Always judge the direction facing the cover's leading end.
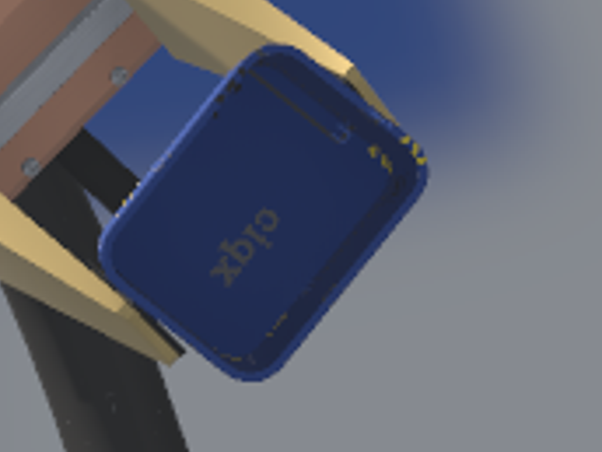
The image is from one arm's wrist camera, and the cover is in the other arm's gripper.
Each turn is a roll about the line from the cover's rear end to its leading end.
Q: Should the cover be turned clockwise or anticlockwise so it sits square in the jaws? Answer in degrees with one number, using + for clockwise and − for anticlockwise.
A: 5.5
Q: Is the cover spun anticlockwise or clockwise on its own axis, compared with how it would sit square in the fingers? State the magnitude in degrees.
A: Anticlockwise, 5.5°
